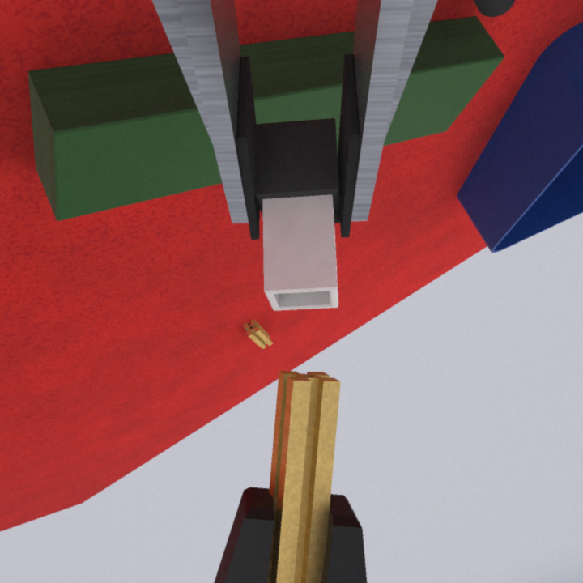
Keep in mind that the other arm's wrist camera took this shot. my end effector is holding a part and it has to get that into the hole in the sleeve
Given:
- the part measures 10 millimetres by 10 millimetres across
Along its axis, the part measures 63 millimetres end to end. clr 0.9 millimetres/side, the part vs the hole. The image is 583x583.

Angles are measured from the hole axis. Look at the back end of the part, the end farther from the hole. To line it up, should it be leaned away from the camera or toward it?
Toward it
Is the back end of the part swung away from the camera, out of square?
Yes
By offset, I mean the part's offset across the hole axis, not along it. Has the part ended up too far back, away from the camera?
No
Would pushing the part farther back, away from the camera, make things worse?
No
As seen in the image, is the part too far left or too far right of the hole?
Too far right
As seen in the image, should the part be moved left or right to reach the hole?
Left
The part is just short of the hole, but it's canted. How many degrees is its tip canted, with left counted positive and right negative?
-7°
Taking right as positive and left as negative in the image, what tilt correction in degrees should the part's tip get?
-7°
